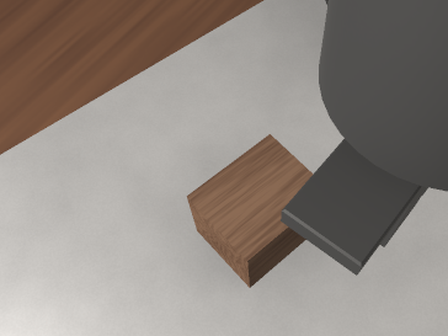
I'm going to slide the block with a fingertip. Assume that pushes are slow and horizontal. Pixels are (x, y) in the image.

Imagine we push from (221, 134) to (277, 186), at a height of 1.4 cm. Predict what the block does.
It slides, and turns clockwise by about 20° (seen from above).
